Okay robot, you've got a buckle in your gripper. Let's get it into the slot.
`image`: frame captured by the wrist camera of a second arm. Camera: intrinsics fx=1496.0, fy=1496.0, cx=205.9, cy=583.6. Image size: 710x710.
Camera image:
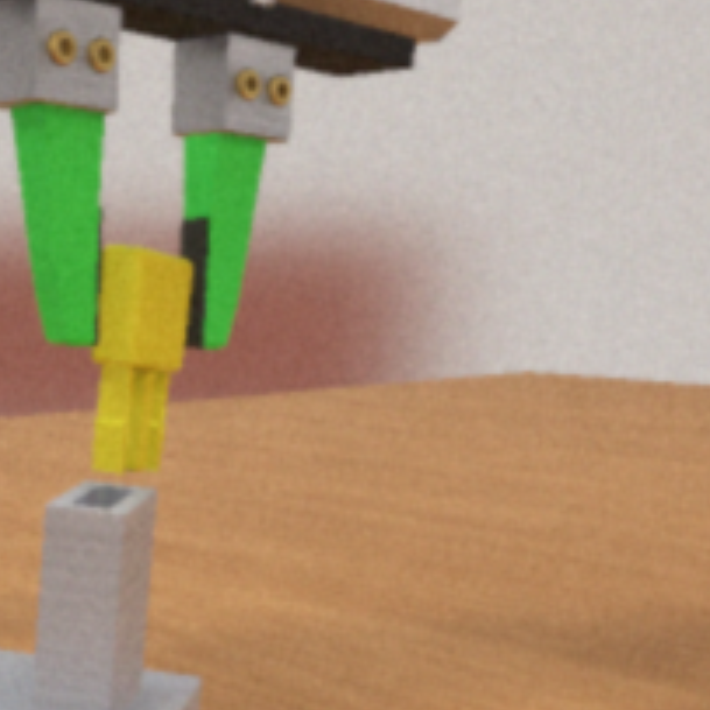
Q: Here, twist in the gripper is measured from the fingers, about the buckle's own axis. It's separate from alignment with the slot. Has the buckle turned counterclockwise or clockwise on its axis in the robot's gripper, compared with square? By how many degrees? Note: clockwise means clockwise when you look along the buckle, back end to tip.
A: counterclockwise, 24°
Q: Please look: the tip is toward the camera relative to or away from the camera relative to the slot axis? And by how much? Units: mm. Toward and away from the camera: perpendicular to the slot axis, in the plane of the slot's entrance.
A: Unclear from this view: probably between 2.0 mm away and 17.0 mm away. I'd look again from closer, or from another side.
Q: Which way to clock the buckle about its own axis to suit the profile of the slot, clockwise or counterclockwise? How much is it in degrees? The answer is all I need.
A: counterclockwise, 13°
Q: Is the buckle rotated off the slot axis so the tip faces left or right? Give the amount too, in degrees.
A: left, 2°
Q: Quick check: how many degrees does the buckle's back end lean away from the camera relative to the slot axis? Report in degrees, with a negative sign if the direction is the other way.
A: 5
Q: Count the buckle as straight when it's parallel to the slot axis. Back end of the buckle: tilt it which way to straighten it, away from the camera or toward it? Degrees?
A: Toward the camera, 5°
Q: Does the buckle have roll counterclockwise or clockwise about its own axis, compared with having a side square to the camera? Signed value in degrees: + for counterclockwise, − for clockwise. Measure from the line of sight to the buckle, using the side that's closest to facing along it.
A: -25
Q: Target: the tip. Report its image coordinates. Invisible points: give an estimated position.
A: [126, 470]
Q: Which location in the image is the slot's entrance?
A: [104, 496]
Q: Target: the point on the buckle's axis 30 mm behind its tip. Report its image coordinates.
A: [144, 301]
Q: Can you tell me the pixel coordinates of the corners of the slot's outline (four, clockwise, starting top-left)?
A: [68, 504], [98, 485], [137, 489], [110, 509]
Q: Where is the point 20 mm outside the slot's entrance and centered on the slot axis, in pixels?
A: [112, 381]
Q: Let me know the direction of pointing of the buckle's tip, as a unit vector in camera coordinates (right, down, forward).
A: [-0.11, 0.98, 0.14]
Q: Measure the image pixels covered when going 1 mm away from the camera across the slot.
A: 1.1
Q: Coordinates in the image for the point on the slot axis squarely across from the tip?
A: [105, 476]
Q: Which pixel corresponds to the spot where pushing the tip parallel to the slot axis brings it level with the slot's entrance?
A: [124, 489]
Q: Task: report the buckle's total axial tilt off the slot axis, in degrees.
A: 5°
